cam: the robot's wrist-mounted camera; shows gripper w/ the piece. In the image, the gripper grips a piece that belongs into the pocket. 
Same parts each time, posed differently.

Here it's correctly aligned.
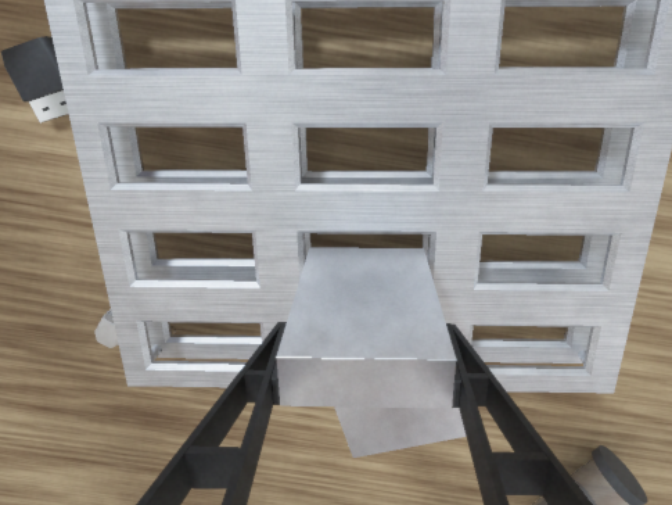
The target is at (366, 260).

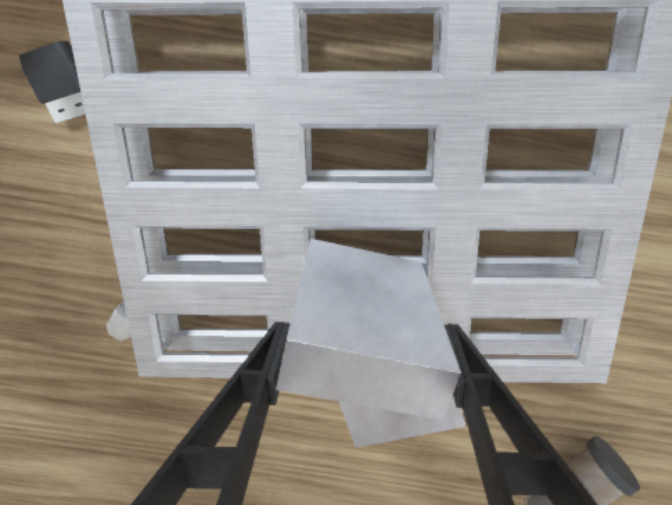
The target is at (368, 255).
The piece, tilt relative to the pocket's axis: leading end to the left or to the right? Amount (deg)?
2 degrees left
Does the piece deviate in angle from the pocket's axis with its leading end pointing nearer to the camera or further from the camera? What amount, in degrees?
1 degree further
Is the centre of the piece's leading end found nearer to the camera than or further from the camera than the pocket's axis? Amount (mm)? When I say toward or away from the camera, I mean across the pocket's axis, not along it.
0.5 mm nearer
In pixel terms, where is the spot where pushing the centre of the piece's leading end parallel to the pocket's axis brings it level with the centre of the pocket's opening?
(362, 254)
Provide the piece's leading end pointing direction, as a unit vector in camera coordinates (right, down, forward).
[-0.01, -0.29, 0.96]

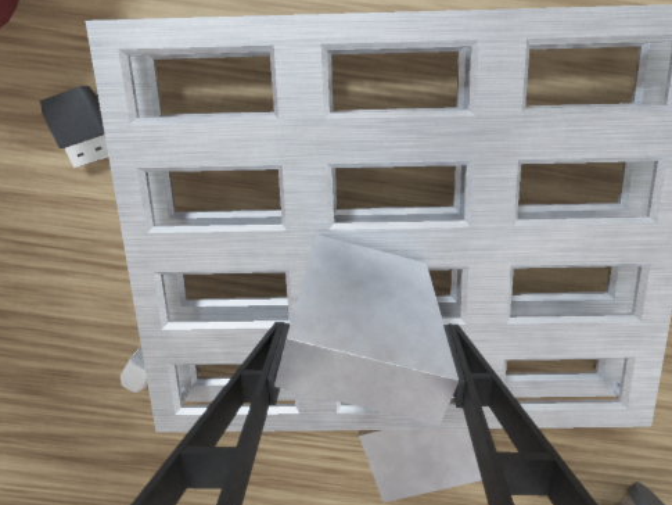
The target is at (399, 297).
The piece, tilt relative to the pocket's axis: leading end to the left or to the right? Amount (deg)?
1 degree right
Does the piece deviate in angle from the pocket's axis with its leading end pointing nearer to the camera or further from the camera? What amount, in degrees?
4 degrees nearer
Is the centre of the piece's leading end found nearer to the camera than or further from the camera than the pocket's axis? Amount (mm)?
16.4 mm nearer
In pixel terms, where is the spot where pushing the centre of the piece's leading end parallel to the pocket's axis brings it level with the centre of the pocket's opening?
(366, 263)
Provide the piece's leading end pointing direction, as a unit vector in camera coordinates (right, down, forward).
[0.02, -0.31, 0.95]

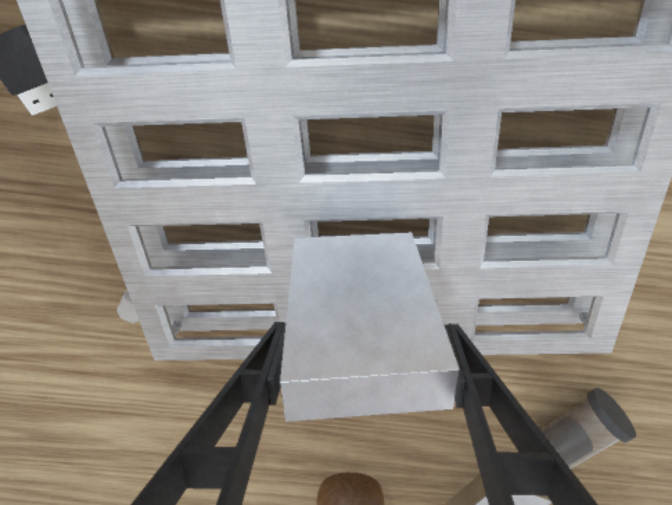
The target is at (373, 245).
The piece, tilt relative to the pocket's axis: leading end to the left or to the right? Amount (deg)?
5 degrees left
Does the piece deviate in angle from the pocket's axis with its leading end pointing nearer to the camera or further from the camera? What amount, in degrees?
0 degrees
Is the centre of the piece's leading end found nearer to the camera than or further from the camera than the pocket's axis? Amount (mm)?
3.3 mm nearer
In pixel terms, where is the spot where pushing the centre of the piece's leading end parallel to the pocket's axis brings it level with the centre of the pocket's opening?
(354, 238)
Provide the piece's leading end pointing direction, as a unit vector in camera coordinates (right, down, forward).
[-0.08, -0.47, 0.88]

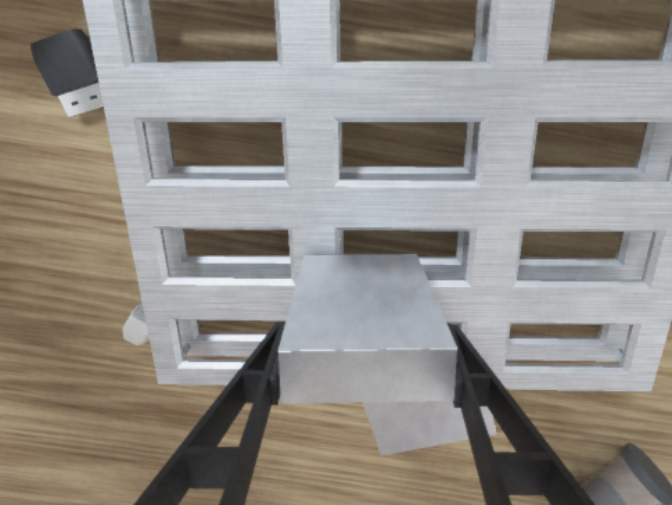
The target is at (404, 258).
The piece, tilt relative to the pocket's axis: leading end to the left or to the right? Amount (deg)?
3 degrees left
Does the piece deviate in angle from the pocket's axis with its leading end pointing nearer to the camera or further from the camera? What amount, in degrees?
5 degrees further
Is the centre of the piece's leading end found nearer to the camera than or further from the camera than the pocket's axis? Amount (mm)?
4.2 mm further
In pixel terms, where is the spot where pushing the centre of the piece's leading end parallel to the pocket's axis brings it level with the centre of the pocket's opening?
(360, 270)
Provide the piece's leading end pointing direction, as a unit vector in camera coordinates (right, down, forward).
[-0.02, -0.24, 0.97]

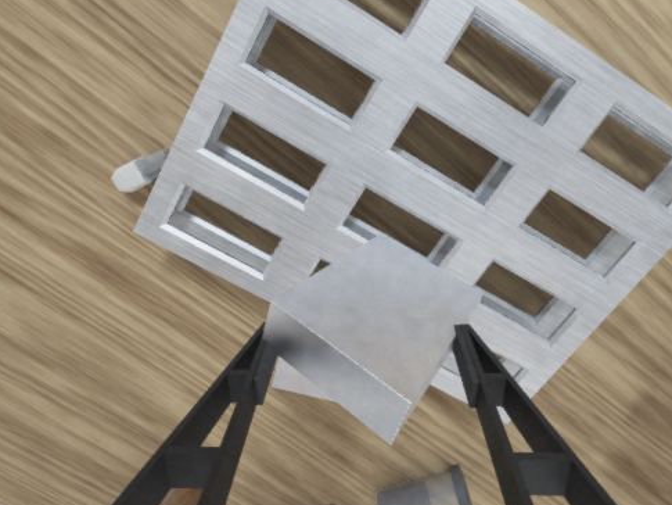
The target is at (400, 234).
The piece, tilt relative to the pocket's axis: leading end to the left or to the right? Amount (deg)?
28 degrees right
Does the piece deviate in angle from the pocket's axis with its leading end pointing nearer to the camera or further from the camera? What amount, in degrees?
11 degrees further
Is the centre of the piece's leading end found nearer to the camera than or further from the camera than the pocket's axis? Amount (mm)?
2.7 mm further
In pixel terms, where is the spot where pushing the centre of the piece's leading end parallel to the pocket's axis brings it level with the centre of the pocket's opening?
(412, 237)
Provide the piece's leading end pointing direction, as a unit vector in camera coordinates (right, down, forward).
[0.52, -0.21, 0.83]

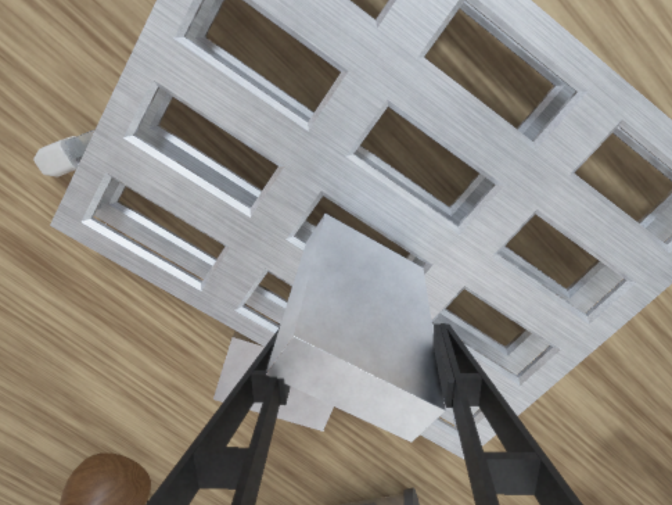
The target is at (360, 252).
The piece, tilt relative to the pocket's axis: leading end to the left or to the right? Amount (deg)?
1 degree right
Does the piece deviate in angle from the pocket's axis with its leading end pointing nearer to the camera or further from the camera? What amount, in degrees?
4 degrees nearer
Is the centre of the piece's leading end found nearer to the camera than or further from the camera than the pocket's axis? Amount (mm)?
2.3 mm nearer
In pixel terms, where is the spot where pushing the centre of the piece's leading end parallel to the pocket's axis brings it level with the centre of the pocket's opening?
(365, 247)
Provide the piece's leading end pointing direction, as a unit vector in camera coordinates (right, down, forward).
[0.05, -0.42, 0.90]

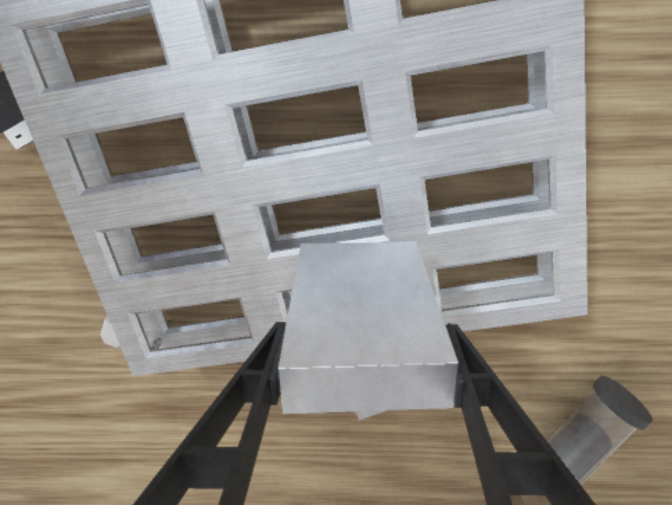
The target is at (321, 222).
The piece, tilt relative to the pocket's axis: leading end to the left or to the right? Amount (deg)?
4 degrees left
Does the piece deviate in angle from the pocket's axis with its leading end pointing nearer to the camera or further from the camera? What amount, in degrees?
3 degrees nearer
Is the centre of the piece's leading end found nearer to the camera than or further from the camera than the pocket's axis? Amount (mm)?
5.4 mm further
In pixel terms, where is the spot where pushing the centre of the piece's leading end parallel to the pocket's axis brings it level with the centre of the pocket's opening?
(359, 239)
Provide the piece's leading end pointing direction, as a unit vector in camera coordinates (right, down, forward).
[-0.04, -0.38, 0.93]
